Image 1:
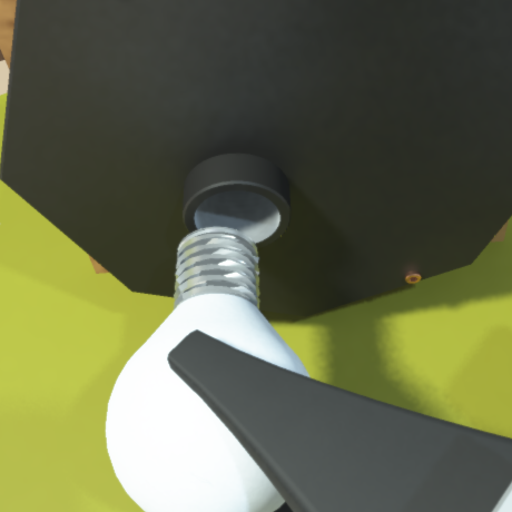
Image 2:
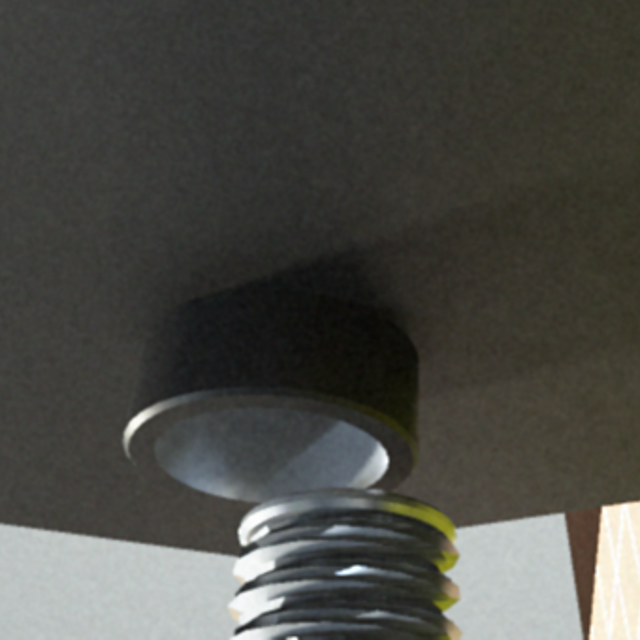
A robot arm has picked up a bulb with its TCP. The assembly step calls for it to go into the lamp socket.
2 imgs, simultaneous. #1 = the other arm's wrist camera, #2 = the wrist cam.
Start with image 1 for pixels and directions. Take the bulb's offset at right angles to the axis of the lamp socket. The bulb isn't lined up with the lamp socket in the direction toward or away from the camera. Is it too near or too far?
Too far
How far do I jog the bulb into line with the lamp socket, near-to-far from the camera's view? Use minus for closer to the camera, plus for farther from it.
-6.2 mm
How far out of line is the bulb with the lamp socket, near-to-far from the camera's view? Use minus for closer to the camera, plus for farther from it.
+6.2 mm
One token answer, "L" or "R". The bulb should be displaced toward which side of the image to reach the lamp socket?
R
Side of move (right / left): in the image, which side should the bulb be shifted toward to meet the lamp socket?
Right
